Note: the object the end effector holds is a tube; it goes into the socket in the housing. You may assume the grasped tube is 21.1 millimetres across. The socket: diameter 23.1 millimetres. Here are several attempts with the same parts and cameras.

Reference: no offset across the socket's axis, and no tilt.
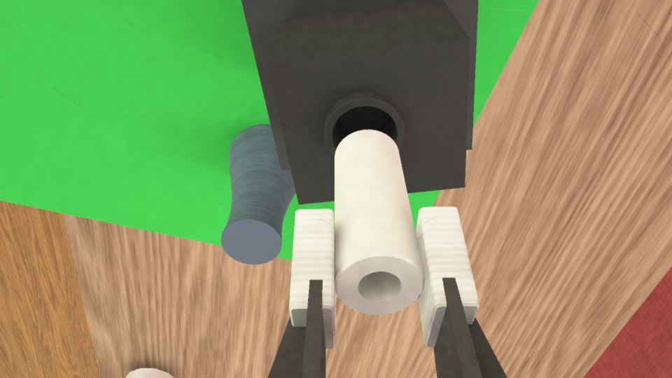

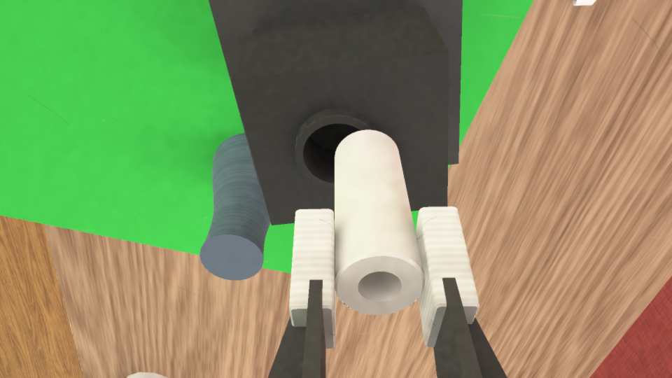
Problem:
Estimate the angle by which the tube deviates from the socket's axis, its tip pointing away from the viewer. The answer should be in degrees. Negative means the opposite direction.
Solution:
0.0
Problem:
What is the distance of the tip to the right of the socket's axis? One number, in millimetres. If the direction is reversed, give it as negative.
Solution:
9.4
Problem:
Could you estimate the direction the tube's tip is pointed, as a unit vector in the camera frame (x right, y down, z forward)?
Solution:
[0.00, -0.58, 0.81]

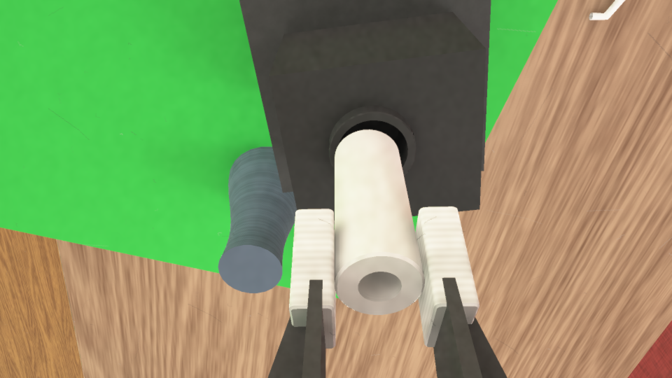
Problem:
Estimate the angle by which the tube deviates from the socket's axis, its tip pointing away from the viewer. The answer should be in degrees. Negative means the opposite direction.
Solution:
-3.4
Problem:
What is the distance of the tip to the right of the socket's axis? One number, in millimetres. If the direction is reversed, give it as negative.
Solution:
-2.0
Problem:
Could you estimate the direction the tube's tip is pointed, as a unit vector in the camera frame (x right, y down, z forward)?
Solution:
[0.00, -0.59, 0.81]

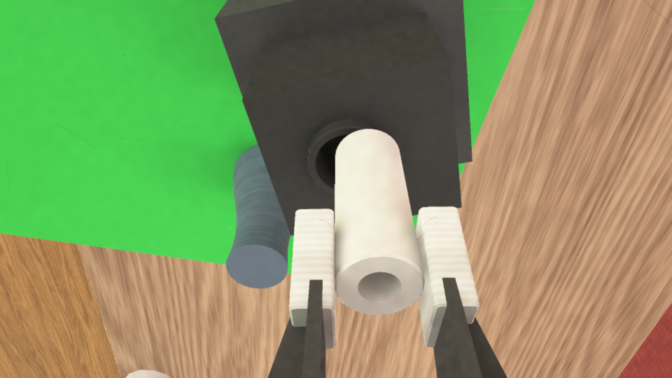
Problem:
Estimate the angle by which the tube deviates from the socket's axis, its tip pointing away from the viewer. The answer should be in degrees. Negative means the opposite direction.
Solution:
-0.3
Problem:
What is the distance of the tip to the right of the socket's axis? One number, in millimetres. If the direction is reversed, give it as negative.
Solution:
6.2
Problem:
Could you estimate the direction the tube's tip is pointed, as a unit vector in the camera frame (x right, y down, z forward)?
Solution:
[0.00, -0.59, 0.81]

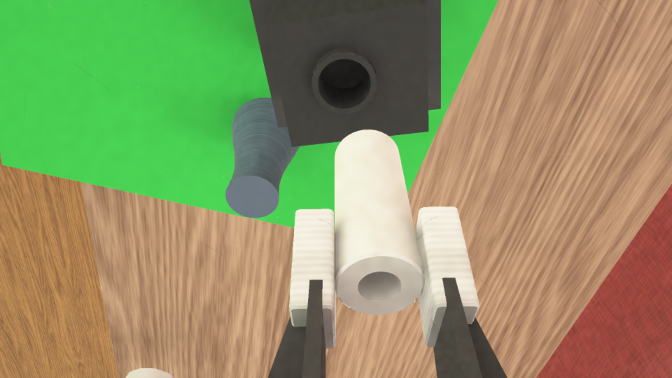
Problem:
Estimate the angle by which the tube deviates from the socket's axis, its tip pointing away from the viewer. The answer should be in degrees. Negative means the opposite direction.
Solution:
0.0
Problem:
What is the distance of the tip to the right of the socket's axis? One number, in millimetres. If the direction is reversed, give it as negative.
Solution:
6.5
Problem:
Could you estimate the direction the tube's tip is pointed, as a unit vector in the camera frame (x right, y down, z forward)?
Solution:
[0.00, -0.59, 0.81]

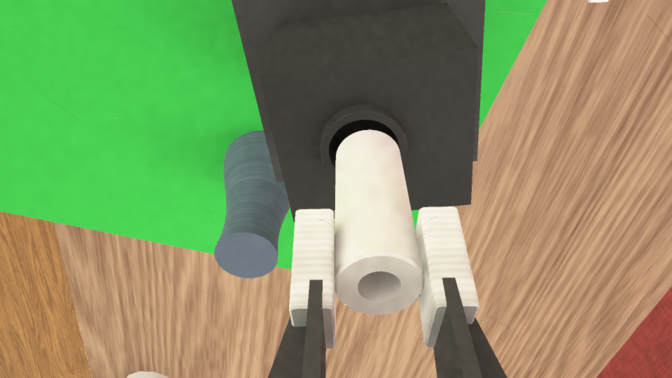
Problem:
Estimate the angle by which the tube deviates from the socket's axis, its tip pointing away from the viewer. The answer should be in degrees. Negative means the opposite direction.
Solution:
0.2
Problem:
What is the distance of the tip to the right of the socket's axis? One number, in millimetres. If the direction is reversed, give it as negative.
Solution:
1.1
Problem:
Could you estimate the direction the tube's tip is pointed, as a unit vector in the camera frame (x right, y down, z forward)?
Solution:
[0.01, -0.58, 0.81]

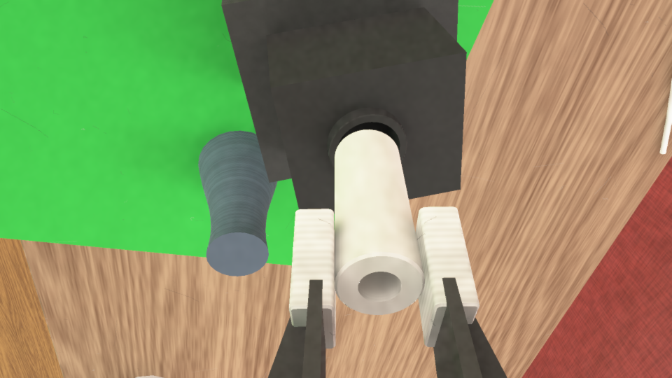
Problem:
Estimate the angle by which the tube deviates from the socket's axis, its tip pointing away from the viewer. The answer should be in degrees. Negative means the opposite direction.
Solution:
4.2
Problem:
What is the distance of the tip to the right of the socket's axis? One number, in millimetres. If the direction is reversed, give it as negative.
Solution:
-1.4
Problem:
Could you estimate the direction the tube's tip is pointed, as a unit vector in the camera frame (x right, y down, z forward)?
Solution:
[0.00, -0.59, 0.81]

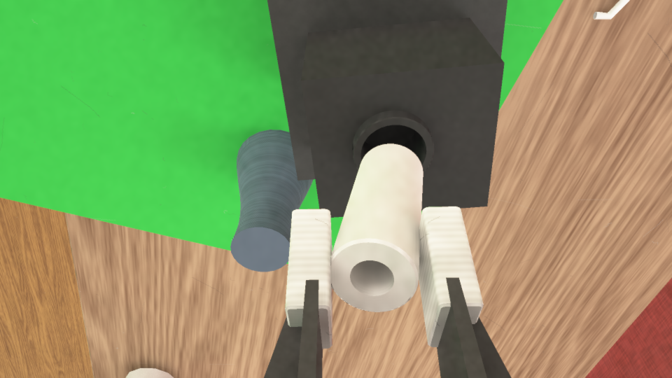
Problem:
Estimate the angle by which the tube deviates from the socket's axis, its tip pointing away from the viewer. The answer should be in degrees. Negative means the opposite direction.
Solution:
10.1
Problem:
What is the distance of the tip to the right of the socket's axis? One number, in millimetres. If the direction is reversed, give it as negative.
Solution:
-2.1
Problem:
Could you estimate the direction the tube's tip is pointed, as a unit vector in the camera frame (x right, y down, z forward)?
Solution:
[0.18, -0.46, 0.87]
